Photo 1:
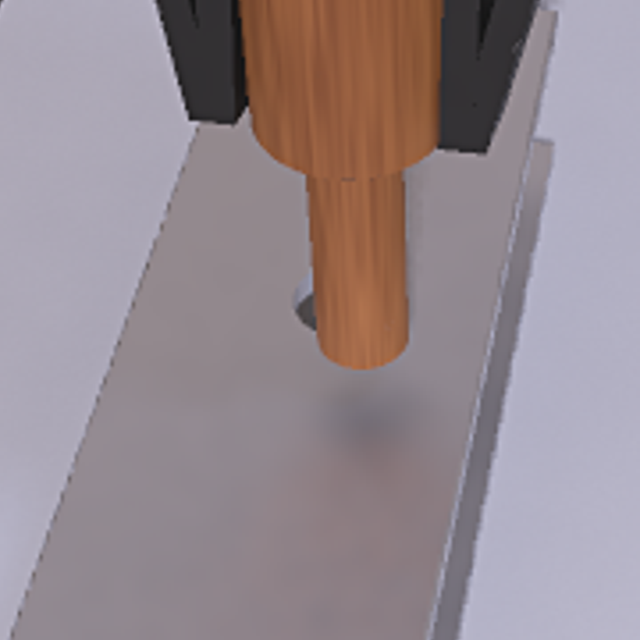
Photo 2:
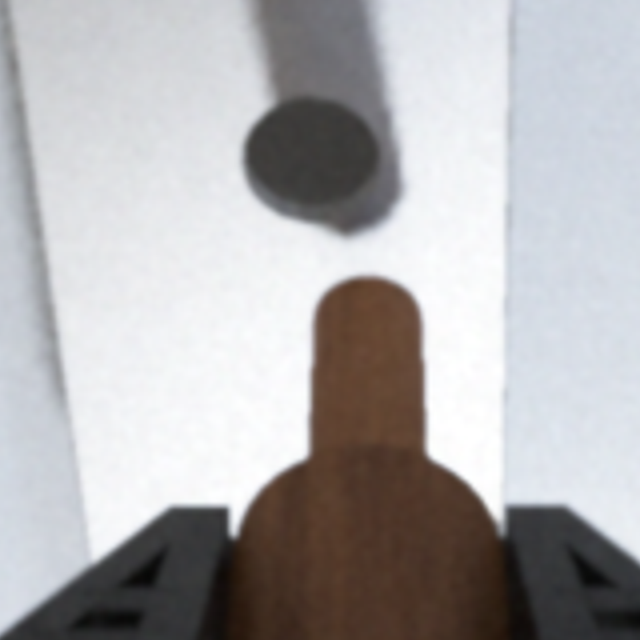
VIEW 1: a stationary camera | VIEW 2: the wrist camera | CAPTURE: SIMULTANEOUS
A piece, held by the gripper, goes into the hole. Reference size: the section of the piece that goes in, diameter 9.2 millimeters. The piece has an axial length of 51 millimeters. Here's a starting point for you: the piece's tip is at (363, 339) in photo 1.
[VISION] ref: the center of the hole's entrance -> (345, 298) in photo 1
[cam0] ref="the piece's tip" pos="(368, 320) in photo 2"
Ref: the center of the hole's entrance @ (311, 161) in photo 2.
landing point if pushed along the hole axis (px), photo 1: (365, 379)
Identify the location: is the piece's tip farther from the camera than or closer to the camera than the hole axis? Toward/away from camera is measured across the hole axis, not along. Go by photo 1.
closer
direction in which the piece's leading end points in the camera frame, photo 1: [0.03, 0.71, 0.70]
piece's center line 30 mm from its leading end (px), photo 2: (368, 554)
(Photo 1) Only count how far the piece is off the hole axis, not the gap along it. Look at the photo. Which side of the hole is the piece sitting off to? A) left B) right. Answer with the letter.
B
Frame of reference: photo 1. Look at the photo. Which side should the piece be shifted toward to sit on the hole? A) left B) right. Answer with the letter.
A
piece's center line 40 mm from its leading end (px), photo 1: (347, 23)
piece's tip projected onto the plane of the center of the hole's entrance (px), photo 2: (368, 281)
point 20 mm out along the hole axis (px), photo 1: (337, 157)
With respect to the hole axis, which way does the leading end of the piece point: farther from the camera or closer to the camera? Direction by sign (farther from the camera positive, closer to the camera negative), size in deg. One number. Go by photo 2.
0
